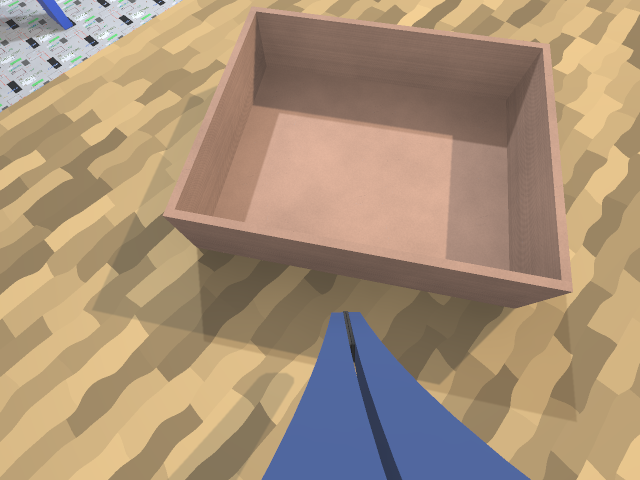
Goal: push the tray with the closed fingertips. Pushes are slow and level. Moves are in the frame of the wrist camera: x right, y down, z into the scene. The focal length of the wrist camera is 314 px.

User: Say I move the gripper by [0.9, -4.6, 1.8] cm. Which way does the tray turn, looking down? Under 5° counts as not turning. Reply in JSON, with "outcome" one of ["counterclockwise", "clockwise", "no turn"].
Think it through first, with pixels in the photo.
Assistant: The push goes from [345, 318] to [361, 213].
In the photo, it goes mostly up.
The center of mass is at [371, 154]. Projected to the push's height, it's at [374, 138].
The push's line passes through the center of mass.
Pushing up, through the center of mass, slides it with almost no turn.
Answer: {"outcome": "no turn"}

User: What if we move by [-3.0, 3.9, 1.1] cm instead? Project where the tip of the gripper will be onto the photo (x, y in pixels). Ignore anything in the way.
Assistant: [278, 397]

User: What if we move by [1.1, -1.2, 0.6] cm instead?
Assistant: [369, 287]

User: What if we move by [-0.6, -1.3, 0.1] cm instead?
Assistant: [330, 288]

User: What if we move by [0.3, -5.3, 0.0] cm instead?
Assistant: [351, 194]

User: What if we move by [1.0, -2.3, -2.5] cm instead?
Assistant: [379, 270]

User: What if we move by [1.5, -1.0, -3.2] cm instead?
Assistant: [401, 312]

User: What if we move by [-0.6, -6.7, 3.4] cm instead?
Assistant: [328, 176]
